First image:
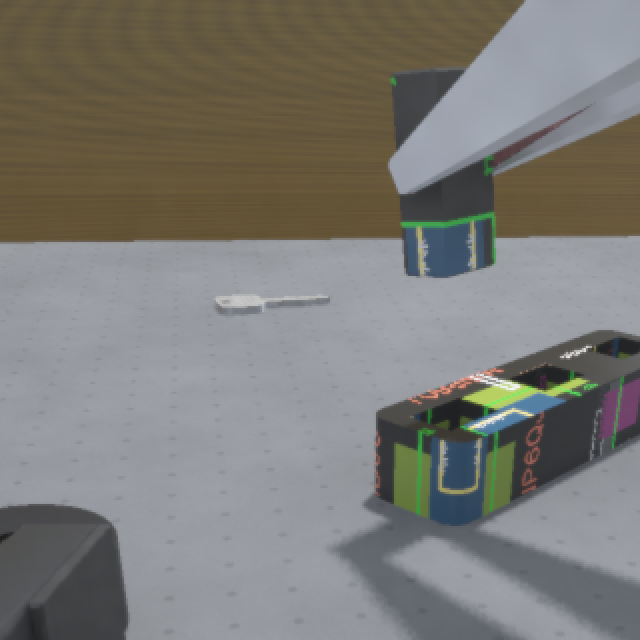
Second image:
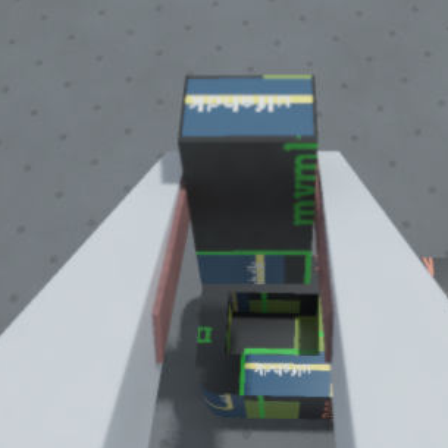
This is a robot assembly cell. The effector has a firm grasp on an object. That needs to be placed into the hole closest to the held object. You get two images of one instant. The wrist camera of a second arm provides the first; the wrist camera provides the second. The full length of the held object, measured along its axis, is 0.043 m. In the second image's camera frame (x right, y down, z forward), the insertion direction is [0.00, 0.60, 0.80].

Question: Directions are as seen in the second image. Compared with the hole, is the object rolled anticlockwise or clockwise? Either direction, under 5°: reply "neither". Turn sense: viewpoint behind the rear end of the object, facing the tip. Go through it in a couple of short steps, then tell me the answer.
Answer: Across its tip, its midline runs from [207, 254] to [305, 254]
Matched to the hole, that would run from [207, 253] to [305, 255]
So it's rolled about 1° anticlockwise
Answer: neither
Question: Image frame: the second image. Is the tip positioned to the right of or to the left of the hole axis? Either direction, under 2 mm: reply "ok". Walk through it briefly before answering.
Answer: Tip at [256, 254], hole at [273, 323]
Gap along the axis ≈ 36.2 mm
Pushed straight in, it lands at [260, 317]
Its miss has a component of 12.4 px to the left
Scale that way ≈ 4.49 px/mm
Offset = 12.4 / 4.49 = 2.8 mm
Answer: Left
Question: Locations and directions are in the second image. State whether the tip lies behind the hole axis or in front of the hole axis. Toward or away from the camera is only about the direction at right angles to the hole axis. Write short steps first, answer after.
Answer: The second image: tip at [256, 254], hole at [273, 323]
The first image: tip at [451, 270], hole at [455, 413]
Let g be the gap along the axis, d the offset away from the second image's camera, and s the offset to the right in the second image
s ≈ -2.8 mm
In the second image it looks 12.1 mm out along the axis: 0.3 g + 0.95 d + 0.03 s = 12.1
In the first image it looks 33.5 mm out along the axis: 0.94 g + 0.19 d + 0.29 s = 33.5
Solving: g = 36.2 mm, d = 1.4 mm
Answer: Behind
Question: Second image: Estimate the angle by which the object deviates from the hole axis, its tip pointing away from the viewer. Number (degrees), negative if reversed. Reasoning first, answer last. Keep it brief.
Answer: If it were straight, the object would be seen about 22° from end-on
It's seen about 29° from end-on
Its rear end leans 29 - 22 = 7° away from the viewer, so its tip points toward the viewer
Answer: -7
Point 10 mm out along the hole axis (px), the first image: [457, 376]
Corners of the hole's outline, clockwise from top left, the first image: [409, 416], [459, 397], [500, 410], [450, 430]
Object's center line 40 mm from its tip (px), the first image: [441, 82]
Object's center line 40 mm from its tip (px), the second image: [249, 116]
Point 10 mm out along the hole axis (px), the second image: [272, 308]
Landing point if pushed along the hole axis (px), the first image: [444, 415]
